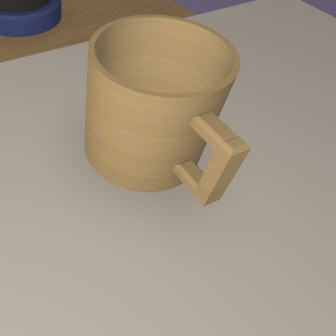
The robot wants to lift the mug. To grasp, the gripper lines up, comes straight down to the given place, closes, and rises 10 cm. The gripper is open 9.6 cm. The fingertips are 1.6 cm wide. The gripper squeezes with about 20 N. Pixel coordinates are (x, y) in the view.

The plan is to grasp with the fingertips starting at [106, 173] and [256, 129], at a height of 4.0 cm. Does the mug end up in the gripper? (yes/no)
yes
